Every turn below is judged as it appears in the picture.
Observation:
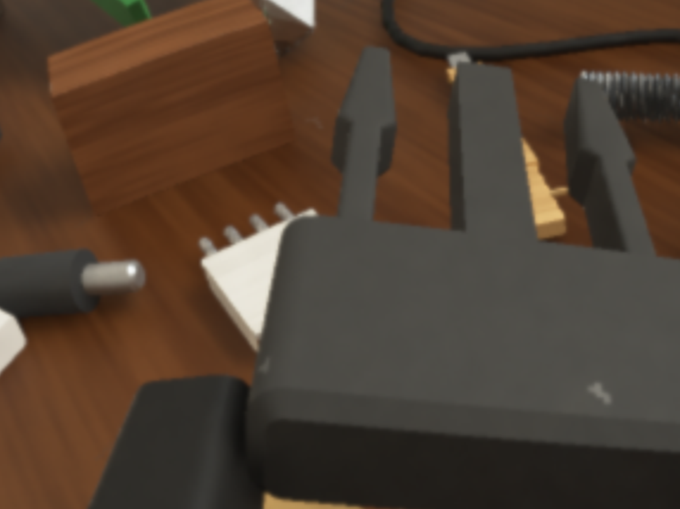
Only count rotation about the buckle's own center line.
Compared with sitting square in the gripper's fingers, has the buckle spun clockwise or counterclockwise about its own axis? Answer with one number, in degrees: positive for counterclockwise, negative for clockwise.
-15.1
